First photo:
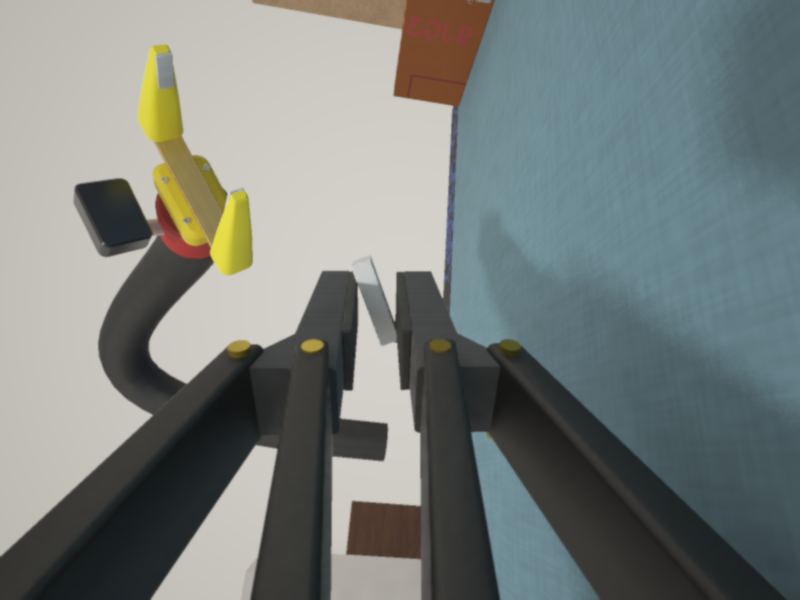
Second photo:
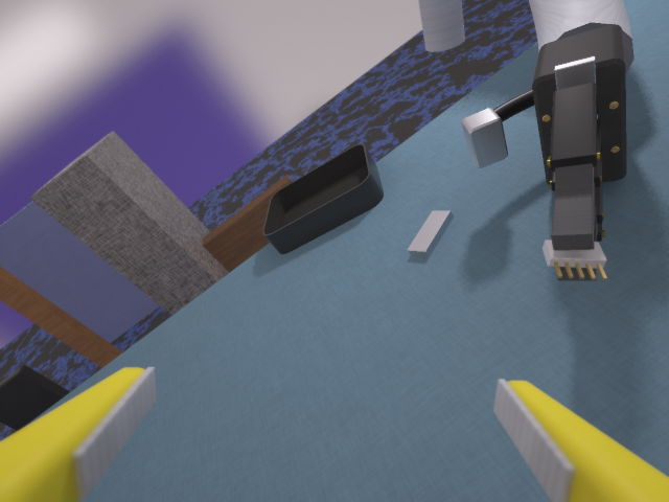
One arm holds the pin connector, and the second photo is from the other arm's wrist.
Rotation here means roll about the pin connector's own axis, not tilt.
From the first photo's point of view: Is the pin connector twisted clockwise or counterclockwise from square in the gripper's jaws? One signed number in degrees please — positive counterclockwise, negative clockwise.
20
